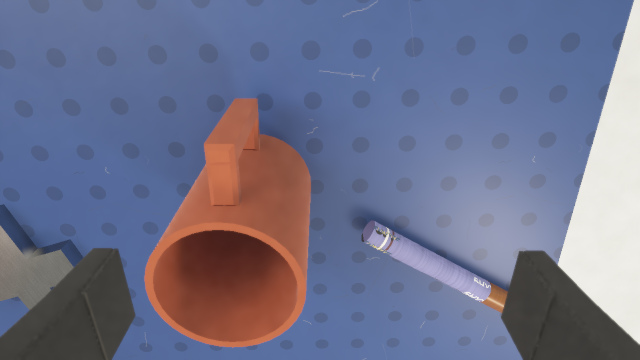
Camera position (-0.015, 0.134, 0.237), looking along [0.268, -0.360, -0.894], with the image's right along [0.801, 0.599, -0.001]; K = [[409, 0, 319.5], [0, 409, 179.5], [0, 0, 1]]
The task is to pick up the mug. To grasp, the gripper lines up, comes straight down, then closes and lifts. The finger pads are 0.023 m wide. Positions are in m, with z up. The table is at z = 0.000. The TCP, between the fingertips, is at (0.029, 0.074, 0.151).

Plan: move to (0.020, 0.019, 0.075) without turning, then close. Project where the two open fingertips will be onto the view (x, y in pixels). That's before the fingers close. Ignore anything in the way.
(126, 238) and (341, 239)

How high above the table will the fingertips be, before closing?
0.075 m

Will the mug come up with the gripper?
Yes.

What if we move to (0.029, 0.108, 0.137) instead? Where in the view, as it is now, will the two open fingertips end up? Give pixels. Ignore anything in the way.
(202, 170) and (585, 173)

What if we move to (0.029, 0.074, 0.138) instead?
(145, 254) and (491, 256)

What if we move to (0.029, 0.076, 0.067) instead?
(208, 153) and (436, 155)

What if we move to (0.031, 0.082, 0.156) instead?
(138, 279) and (545, 281)

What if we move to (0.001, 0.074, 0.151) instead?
(24, 231) and (434, 233)

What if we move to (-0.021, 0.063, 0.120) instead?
(5, 165) and (334, 167)

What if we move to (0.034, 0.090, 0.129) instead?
(194, 208) and (531, 210)
